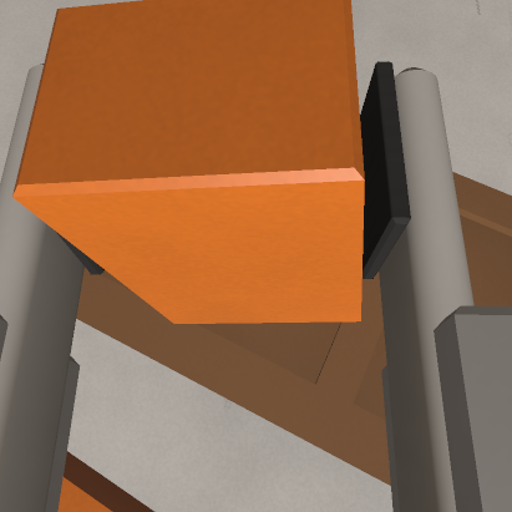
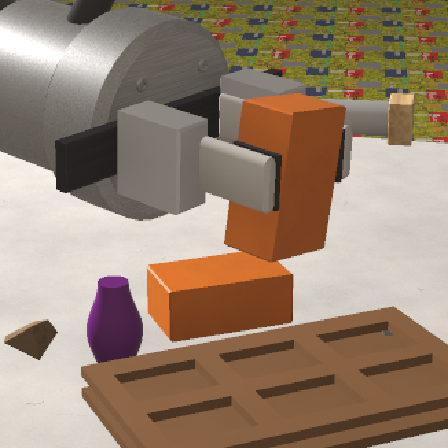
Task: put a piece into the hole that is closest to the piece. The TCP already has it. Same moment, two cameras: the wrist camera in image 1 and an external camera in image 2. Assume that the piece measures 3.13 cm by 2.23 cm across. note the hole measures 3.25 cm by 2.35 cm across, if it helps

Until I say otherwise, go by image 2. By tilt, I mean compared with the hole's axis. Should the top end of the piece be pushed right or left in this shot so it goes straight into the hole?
Left.
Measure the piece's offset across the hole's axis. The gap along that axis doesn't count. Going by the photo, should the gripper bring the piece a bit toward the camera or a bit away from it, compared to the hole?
A bit toward the camera, 1 mm.
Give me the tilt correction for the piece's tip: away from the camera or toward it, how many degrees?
Away from the camera, 4°
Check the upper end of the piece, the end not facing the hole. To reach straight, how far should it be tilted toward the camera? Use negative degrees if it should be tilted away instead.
4°
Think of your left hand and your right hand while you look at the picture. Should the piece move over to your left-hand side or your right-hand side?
It should move over to the left-hand side.
